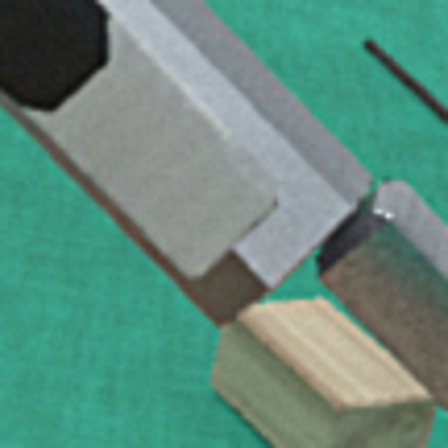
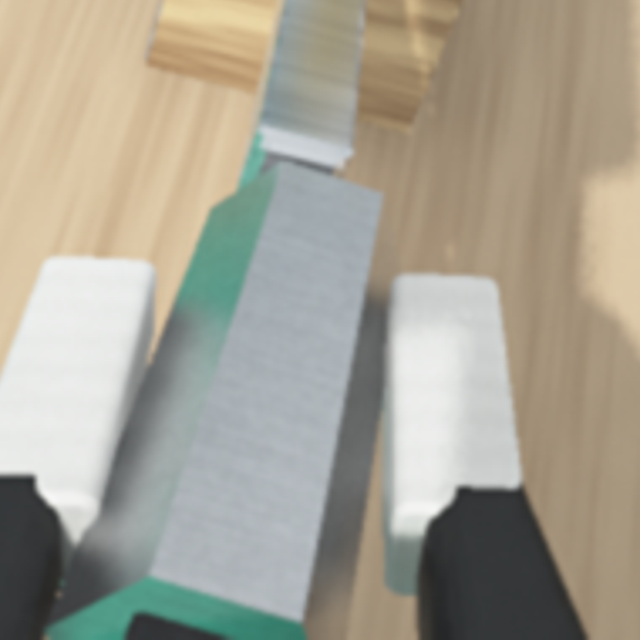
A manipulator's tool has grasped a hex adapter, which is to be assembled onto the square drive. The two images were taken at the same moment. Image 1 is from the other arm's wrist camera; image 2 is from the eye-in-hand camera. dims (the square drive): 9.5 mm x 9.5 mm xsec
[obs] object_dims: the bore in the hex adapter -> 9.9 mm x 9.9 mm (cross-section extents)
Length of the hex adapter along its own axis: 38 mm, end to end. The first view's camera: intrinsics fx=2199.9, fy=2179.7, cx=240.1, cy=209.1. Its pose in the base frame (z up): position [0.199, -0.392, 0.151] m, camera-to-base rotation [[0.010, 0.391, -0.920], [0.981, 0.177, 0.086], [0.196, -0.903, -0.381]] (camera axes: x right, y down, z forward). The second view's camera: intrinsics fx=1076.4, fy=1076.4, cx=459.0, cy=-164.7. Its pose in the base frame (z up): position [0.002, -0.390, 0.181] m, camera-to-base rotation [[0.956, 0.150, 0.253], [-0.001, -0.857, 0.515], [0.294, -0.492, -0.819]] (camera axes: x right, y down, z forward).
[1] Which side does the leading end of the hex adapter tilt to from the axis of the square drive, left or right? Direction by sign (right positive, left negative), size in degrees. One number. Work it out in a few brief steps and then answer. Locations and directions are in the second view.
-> Leading end at (307, 238)
30 mm back along its center line: (223, 551)
If it were straight, that would be at (268, 550)
The difference has a component of 43.9 px left
At about 14.24 px/mm, that's 43.9 / 14.24 = 3.1 mm
Its back end leans asin(3.1 / 30) = 6° that way, so its leading end points right
Answer: 6

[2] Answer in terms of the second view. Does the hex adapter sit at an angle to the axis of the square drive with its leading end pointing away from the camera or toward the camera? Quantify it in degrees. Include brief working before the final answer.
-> If it were straight, the hex adapter would be seen about 44° from end-on
It's seen about 45° from end-on
Its back end leans 45 - 44 = 1° away from the camera, so its leading end points toward the camera
Answer: Toward, 1°

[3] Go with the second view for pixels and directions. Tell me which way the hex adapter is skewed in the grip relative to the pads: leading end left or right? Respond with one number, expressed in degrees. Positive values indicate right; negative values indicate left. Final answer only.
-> 8

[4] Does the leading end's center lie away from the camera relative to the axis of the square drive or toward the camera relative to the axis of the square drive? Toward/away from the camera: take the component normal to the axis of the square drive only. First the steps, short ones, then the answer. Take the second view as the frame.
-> The second view: leading end at (307, 238), square drive at (291, 184)
The first view: leading end at (298, 254), square drive at (350, 217)
Let g be the gap along the axis, d the offset away from the second view's camera, and s the offset to the right in the second view
s ≈ 2.2 mm
In the second view it looks 4.7 mm out along the axis: 0.66 g + 0.75 d - 0.01 s = 4.7
In the first view it looks 0.8 mm out along the axis: 0.98 g + 0.03 d - 0.19 s = 0.8
Solving: g = 1.1 mm, d = 5.3 mm
Answer: Away
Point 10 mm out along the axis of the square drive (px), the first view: (274, 138)
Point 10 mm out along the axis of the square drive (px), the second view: (279, 264)
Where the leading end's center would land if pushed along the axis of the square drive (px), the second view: (308, 230)
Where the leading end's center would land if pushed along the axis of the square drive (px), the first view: (306, 262)

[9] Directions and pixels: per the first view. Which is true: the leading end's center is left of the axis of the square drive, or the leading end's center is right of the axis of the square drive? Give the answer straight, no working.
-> Left

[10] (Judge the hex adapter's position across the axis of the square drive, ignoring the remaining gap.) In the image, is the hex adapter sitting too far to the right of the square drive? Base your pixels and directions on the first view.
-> No

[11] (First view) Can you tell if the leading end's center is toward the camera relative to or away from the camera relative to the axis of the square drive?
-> Toward

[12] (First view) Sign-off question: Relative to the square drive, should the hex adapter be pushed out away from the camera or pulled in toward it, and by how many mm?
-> Out away from the camera, 1.2 mm
